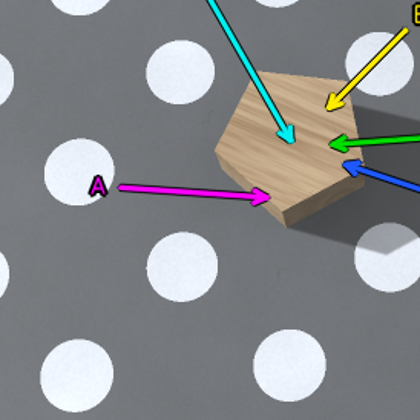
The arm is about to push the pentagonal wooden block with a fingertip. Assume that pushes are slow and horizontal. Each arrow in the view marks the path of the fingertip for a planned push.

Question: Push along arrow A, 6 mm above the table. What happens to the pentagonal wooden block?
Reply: It slides, and turns counterclockwise by about 15° (seen from above).
